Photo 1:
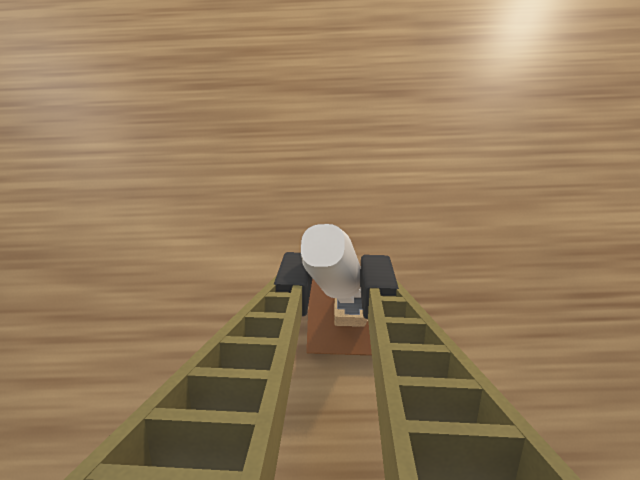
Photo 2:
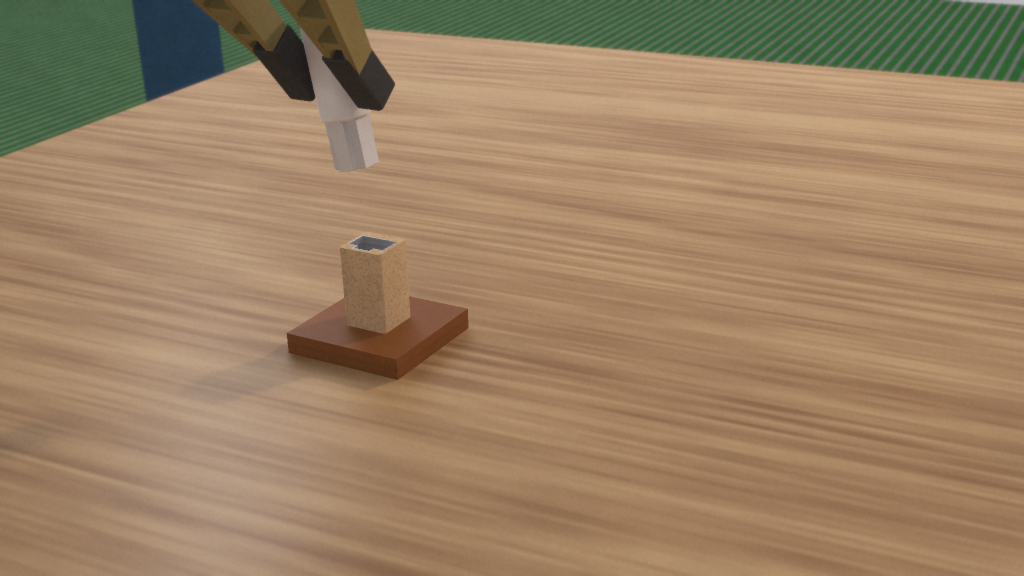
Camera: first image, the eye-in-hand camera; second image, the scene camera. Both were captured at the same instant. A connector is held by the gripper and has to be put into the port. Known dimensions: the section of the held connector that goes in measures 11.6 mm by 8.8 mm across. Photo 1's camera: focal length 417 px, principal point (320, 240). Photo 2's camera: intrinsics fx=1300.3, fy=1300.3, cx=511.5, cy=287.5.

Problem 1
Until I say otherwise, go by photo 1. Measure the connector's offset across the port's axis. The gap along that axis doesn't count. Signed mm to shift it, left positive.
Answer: -3 mm

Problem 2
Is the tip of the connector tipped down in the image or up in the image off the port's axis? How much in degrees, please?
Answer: down, 0.7 deg

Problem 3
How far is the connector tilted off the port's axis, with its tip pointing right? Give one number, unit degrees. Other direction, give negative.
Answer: +9.9
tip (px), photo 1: (347, 288)
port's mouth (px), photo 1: (352, 300)
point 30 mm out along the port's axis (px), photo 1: (356, 283)
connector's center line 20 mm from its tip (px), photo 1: (339, 274)
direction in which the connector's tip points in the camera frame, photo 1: [0.20, 0.35, 0.92]
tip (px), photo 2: (357, 166)
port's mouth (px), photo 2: (372, 243)
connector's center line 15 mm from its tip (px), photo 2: (346, 117)
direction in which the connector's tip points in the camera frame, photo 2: [0.17, 0.94, 0.31]
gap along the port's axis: 24 mm
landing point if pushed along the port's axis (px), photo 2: (363, 242)
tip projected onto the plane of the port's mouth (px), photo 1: (345, 301)
